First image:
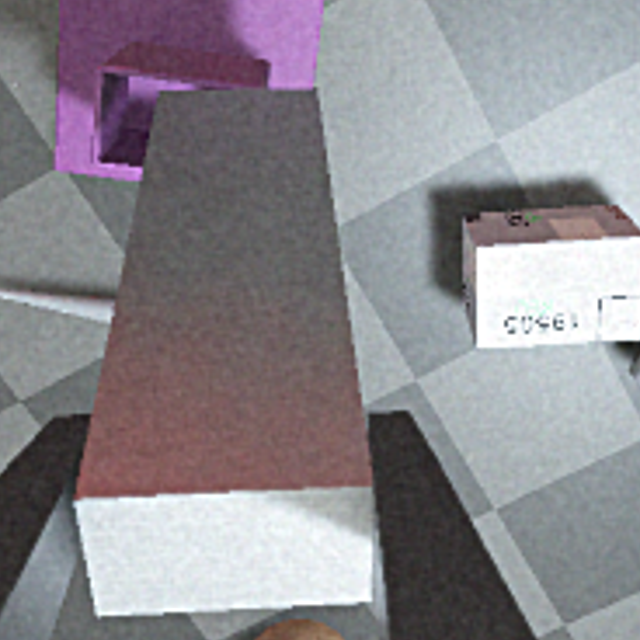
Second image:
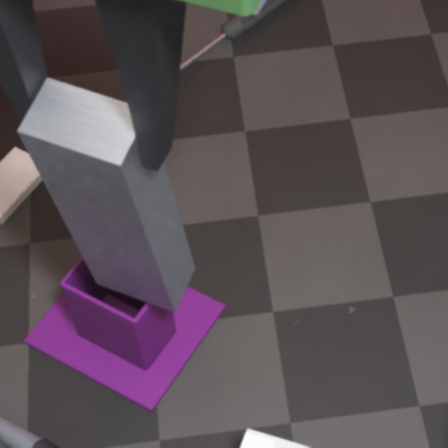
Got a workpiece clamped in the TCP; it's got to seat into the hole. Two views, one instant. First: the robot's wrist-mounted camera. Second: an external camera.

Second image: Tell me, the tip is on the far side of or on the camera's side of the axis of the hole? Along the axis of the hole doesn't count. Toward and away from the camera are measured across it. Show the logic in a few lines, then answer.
The second image: tip at (146, 276), hole at (113, 281)
The first image: tip at (240, 132), hole at (176, 128)
Let g be the gap along the axis, d the offset away from the second image's camera, and s the offset to the right in the second image
s ≈ 13.0 mm
In the second image it looks -1.3 mm out along the axis: 0.57 g + 0.82 d - 0.02 s = -1.3
In the first image it looks 12.2 mm across the axis (right is positive): -0.95 d + 0.31 s = 12.2
Solving: g = 10.5 mm, d = -8.6 mm
Answer: Camera's side
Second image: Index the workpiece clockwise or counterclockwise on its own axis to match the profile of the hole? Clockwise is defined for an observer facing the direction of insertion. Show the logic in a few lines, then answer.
Across its tip, its midline runs from (107, 262) to (185, 290)
Matched to the hole, that would run from (110, 257) to (182, 295)
So it's rolled about 8° counterclockwise
Answer: Clockwise
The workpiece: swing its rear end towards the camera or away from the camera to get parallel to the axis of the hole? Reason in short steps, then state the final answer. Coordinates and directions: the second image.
If it were straight, the workpiece would be seen about 35° from end-on
It's seen about 24° from end-on
Its rear end leans 35 - 24 = 11° towards the camera, so its tip points away from the camera
Answer: Away
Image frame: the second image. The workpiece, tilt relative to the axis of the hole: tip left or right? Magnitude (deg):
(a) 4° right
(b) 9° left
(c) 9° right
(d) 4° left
a
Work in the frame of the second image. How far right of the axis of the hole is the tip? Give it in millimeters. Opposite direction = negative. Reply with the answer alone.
13.0
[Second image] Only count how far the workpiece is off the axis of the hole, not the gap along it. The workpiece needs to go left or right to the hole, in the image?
Left
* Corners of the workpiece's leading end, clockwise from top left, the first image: (158, 91), (317, 87), (318, 171), (167, 175)
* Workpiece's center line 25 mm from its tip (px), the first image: (239, 184)
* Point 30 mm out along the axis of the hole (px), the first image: (156, 160)
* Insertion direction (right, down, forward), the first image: [-0.02, -0.38, 0.92]
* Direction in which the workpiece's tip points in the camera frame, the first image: [-0.07, -0.56, 0.83]
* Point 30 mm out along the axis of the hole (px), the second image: (102, 237)
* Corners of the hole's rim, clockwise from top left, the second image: (94, 245), (163, 279), (134, 318), (63, 282)
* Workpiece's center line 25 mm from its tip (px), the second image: (136, 250)
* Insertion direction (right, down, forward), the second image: [0.04, 0.63, 0.77]
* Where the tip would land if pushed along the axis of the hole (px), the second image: (149, 290)
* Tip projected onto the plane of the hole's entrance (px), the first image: (244, 122)
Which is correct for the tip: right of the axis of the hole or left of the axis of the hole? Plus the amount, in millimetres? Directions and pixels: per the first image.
15.5 mm right
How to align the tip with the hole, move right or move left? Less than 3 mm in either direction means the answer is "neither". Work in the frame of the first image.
Left
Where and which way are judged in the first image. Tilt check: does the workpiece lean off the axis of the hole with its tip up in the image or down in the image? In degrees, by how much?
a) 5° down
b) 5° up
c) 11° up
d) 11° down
c
